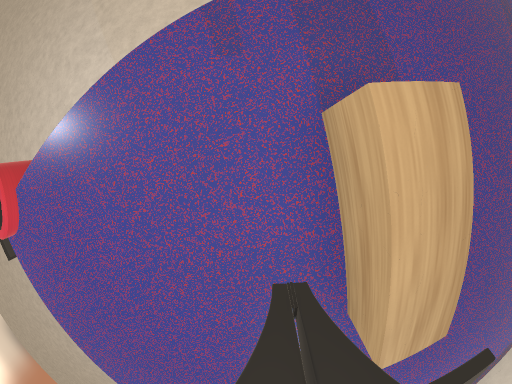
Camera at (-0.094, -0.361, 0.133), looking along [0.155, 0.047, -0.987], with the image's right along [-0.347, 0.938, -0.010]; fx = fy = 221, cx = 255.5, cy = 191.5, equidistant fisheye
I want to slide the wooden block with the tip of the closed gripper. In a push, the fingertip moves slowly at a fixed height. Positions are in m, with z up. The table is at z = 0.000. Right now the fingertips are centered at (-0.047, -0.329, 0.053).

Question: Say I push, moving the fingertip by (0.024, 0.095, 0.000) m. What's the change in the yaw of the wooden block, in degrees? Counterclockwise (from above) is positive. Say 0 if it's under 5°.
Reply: 17

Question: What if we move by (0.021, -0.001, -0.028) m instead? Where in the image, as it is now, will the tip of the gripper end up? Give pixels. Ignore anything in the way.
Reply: (267, 288)

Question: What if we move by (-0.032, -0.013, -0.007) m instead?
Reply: (288, 206)

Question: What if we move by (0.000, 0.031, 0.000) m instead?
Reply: (346, 301)
